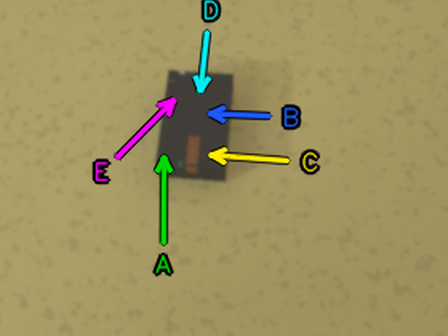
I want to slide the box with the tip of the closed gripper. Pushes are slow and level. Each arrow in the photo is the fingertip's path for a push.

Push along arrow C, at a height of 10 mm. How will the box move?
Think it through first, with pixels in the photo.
The push goes from (287, 160) to (211, 155).
In the photo, it goes mostly left.
The center of mass is at (196, 124).
The push's line passes below the center of mass.
Pushing left, below the center of mass, turns it clockwise.
Answer: It slides, and turns clockwise by about 25° (seen from above).
